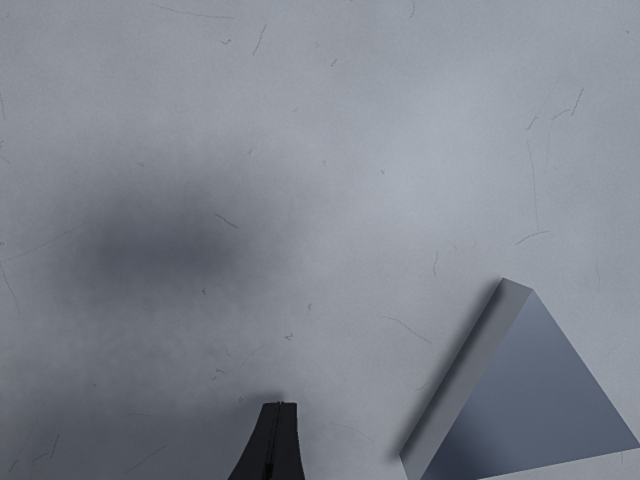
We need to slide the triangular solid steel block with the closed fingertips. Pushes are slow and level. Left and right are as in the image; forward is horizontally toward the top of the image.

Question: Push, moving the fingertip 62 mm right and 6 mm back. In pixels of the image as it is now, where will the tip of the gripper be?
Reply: (476, 424)

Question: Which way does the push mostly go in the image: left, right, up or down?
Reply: right

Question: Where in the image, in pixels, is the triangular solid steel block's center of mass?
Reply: (513, 396)

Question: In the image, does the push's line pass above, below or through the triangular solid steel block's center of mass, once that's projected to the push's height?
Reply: Below it

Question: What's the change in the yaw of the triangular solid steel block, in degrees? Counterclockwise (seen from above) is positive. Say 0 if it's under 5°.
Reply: 22

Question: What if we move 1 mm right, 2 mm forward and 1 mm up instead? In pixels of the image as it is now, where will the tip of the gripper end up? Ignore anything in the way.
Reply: (282, 403)
